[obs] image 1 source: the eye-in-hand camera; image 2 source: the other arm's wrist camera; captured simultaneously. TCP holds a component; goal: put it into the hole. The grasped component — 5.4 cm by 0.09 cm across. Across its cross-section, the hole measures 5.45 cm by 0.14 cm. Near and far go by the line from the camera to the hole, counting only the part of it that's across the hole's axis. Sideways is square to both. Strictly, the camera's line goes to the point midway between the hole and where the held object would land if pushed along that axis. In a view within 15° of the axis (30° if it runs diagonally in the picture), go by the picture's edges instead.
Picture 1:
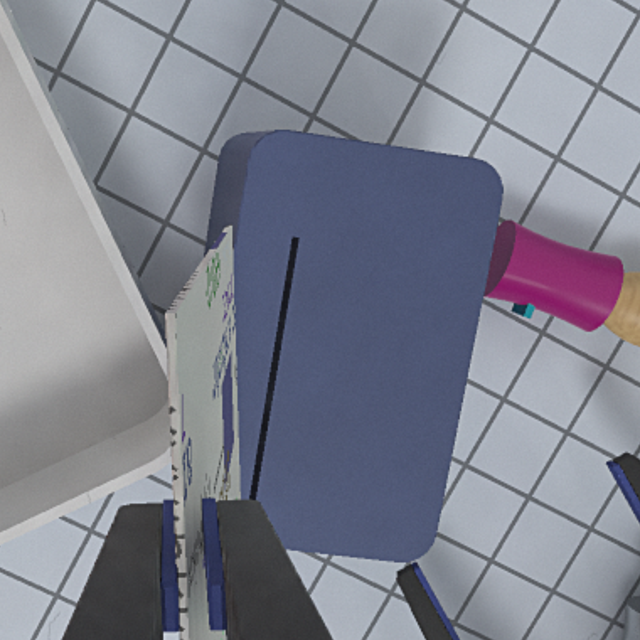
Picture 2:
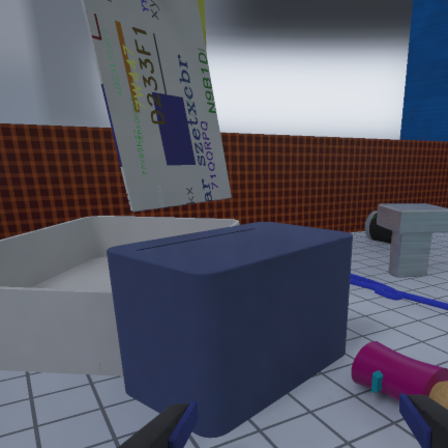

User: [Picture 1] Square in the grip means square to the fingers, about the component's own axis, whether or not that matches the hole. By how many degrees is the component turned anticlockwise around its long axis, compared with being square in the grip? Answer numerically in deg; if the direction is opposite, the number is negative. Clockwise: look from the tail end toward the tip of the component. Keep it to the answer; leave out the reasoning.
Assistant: 0
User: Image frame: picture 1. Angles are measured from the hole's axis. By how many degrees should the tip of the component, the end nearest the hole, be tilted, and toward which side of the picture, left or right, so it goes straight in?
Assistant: 9° to the left
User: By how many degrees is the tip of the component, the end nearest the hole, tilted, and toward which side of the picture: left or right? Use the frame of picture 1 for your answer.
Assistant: 9° to the right
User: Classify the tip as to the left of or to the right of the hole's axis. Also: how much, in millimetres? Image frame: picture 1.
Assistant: left, 5.8 mm
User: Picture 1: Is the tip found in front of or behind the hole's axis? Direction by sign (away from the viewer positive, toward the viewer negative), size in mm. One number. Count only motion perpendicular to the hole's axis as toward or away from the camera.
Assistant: -7.1
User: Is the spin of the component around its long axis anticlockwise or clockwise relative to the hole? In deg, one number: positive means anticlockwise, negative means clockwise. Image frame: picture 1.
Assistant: 11
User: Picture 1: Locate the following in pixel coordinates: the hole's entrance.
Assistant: [272, 378]
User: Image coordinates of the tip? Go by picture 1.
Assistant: [234, 377]
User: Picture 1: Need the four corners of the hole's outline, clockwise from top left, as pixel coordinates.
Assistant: [291, 241], [298, 242], [254, 510], [247, 509]
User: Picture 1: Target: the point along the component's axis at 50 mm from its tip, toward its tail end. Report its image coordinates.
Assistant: [212, 472]
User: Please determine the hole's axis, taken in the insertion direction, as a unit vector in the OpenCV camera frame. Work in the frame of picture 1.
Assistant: [-0.06, -0.16, 0.98]
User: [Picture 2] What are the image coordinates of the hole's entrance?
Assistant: [203, 238]
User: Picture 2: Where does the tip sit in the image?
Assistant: [188, 204]
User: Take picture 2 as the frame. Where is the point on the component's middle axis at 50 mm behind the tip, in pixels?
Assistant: [157, 50]
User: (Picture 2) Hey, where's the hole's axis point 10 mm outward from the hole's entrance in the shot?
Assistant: [201, 209]
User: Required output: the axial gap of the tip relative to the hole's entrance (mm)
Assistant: 11.0 mm
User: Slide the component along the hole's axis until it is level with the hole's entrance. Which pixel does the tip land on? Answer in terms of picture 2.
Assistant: [190, 234]
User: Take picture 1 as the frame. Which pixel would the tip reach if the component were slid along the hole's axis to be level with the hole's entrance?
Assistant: [227, 363]
